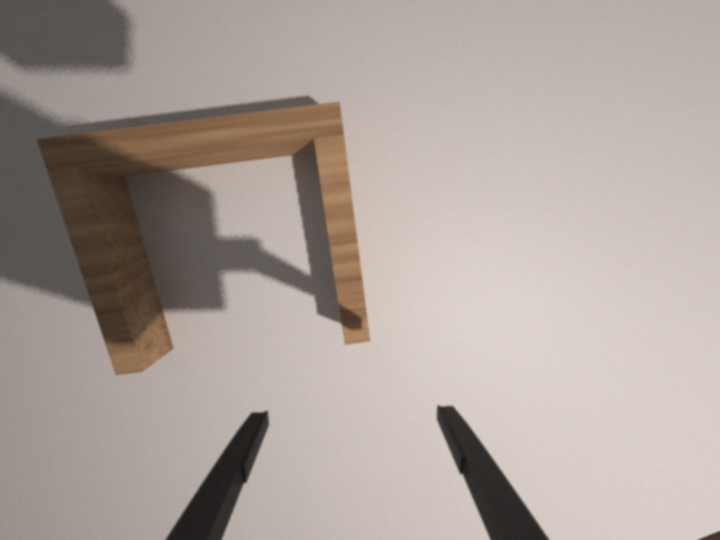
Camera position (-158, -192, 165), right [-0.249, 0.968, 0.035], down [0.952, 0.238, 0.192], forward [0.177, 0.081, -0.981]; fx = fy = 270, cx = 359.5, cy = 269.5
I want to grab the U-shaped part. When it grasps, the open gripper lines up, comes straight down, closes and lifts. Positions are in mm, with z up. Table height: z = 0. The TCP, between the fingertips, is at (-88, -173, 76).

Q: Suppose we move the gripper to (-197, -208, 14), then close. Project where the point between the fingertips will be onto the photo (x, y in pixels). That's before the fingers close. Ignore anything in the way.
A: (339, 135)

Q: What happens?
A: A finger hits the U-shaped part on the way in.
